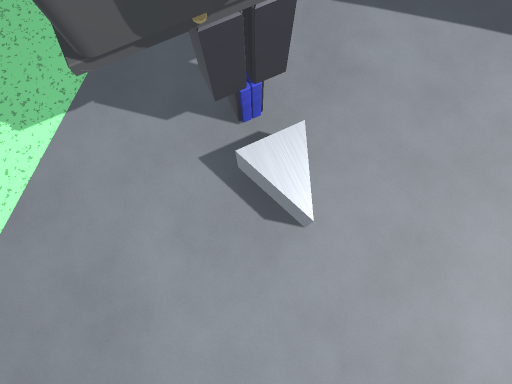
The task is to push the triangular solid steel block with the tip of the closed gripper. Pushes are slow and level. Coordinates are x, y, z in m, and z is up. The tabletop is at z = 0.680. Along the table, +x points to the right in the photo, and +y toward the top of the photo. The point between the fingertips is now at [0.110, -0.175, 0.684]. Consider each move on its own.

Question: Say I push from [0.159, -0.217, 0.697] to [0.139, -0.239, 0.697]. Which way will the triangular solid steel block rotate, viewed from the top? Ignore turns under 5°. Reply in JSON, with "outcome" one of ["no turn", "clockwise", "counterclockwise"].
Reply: {"outcome": "clockwise"}

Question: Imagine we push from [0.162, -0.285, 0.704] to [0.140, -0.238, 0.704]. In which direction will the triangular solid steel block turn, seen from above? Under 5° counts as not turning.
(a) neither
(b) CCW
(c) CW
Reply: a

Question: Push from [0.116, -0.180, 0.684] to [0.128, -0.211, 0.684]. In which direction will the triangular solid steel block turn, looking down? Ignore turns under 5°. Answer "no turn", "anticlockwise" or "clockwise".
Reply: no turn

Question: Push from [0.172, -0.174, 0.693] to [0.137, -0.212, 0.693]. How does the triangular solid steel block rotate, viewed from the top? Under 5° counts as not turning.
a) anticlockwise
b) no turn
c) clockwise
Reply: a

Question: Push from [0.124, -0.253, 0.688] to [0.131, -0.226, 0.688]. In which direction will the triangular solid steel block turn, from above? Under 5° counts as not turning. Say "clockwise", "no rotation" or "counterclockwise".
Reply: counterclockwise

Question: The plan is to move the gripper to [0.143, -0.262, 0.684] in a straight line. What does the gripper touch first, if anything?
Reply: The triangular solid steel block

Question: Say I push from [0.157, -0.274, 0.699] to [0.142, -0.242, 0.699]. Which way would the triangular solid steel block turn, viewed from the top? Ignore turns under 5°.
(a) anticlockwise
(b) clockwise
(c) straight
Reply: c

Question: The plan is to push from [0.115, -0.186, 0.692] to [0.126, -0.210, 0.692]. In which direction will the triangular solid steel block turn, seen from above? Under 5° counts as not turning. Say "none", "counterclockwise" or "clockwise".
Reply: none

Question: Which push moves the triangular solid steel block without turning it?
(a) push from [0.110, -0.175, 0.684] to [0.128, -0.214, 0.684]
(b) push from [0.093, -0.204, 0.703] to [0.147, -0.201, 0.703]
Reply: (a)
